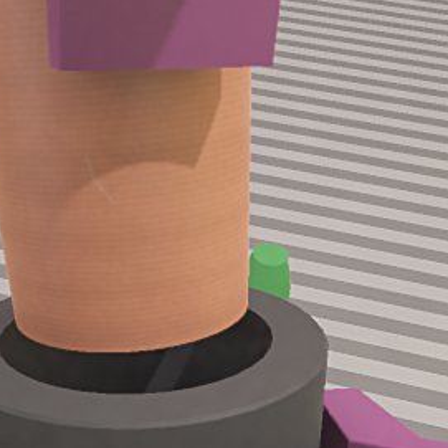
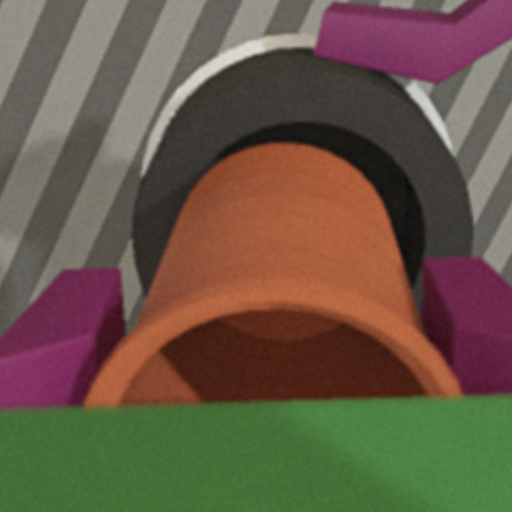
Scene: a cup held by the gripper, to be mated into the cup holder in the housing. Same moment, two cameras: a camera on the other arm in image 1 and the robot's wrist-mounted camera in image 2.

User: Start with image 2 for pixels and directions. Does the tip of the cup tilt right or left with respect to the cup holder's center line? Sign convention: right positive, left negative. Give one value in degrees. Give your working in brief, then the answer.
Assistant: Tip at [283, 247]
30 mm back along its center line: [278, 362]
If it were straight, that would be at [285, 351]
The difference has a component of 7.4 px left
At about 10.27 px/mm, that's 7.4 / 10.27 = 0.7 mm
Its back end leans asin(0.7 / 30) = 1° that way, so its tip points right
=> 1

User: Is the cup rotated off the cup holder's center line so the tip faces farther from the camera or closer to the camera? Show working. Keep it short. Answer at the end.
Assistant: Tip at [283, 247]
30 mm back along its center line: [278, 362]
If it were straight, that would be at [285, 351]
The difference has a component of 11.4 px farther from the camera
At about 9.29 px/mm, that's 11.4 / 9.29 = 1.2 mm
Its back end leans asin(1.2 / 30) = 2° that way, so its tip points closer to the camera
=> closer

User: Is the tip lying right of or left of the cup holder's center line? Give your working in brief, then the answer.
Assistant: Tip at [283, 247], cup holder at [302, 242]
Gap along the axis ≈ 2.4 mm
Pushed straight in, it lands at [283, 241]
Its miss has a component of 18.7 px left
Scale that way ≈ 7.82 px/mm
Offset = 18.7 / 7.82 = 2.4 mm
=> left

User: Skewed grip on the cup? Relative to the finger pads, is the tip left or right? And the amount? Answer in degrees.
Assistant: 2° right

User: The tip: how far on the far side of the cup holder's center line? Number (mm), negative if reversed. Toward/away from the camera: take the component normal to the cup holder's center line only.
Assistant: -0.3

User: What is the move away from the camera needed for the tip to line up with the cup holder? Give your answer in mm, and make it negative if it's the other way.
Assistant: 0.3
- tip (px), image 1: [131, 306]
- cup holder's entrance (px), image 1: [134, 333]
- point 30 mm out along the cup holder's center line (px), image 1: [126, 50]
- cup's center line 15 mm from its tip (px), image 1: [120, 176]
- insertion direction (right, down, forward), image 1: [0.03, 0.90, 0.44]
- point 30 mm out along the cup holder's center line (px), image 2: [309, 342]
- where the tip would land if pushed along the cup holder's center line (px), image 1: [131, 325]

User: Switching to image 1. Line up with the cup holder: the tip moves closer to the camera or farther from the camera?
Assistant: closer

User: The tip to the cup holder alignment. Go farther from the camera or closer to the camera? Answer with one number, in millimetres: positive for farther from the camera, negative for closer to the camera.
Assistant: -2.4
